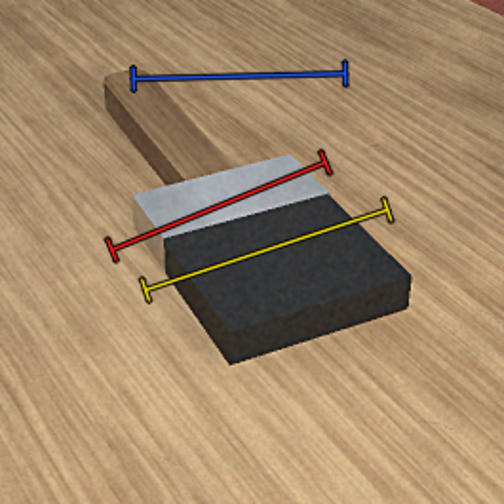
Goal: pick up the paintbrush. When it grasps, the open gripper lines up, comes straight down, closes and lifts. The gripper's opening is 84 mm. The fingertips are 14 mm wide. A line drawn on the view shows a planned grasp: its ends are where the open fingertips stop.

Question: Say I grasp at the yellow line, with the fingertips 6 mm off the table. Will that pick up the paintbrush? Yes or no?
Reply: Yes
